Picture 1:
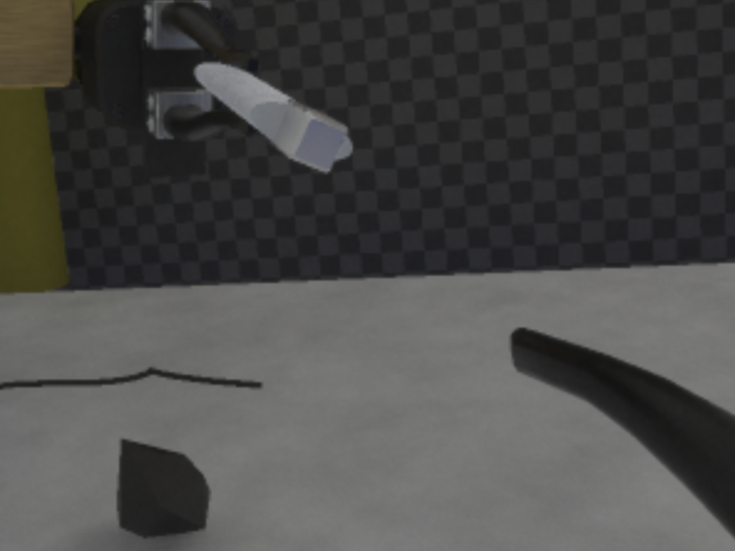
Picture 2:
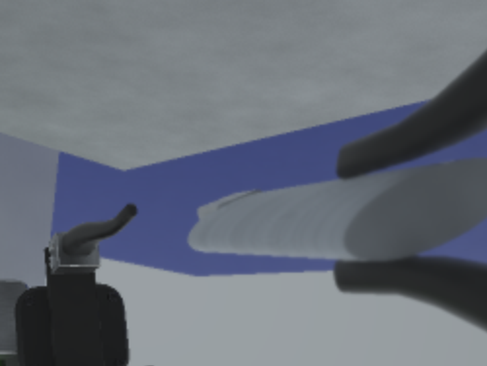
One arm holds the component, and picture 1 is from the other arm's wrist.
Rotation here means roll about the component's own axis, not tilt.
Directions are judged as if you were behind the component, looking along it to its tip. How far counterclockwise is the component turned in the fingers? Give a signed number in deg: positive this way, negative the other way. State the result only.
24
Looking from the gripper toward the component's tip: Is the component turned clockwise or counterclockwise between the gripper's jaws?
Counterclockwise
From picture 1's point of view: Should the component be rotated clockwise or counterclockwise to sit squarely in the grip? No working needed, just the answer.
Counterclockwise
